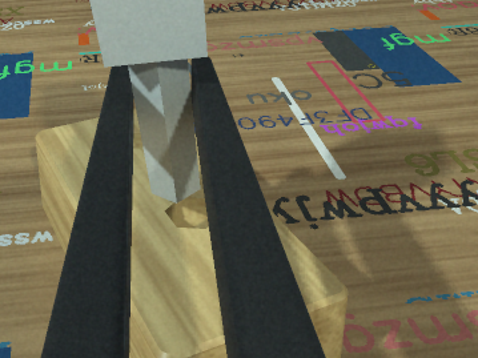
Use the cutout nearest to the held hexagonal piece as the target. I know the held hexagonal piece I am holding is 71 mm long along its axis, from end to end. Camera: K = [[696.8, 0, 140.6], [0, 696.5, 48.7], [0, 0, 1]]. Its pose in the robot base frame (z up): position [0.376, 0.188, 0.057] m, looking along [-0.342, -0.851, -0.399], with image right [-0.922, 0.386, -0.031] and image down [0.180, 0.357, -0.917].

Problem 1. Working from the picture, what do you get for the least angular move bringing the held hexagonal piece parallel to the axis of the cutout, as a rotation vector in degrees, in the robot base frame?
[17, -13, 0]
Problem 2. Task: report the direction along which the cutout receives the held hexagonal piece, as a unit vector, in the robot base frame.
[0.00, 0.00, -1.00]
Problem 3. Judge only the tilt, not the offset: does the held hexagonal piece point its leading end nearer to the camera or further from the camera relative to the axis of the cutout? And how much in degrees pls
further, 21°
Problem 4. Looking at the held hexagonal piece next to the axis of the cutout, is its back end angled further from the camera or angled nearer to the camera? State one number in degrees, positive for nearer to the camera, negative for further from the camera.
21
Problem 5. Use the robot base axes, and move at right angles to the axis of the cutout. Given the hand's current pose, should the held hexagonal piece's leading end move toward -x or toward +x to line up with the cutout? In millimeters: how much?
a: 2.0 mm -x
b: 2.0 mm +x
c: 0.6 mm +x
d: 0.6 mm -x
a
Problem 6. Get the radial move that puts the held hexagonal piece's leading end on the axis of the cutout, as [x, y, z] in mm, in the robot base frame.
[-2.0, 5.2, 0.0]
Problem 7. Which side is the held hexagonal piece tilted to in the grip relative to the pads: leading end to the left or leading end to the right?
right
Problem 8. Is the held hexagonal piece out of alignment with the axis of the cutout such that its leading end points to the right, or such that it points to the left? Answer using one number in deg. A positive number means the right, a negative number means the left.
4
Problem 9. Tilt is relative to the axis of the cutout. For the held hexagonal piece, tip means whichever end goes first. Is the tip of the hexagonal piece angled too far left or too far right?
Too far right
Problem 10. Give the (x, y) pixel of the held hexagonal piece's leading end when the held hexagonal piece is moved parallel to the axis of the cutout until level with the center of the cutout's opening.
(175, 202)
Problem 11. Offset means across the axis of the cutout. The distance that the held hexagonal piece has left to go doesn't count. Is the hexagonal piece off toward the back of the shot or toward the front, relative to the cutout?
Toward the back
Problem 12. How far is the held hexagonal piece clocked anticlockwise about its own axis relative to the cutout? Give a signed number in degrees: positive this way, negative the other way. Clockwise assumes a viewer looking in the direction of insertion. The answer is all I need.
-23
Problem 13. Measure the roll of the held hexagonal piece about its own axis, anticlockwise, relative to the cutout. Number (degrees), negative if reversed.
-23
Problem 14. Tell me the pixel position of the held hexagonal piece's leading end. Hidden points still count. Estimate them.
(175, 181)
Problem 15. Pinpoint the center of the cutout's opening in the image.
(192, 212)
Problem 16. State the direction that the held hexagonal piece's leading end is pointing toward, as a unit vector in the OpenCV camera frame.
[0.11, 0.71, 0.70]
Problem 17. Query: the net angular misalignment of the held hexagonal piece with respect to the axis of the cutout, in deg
22°
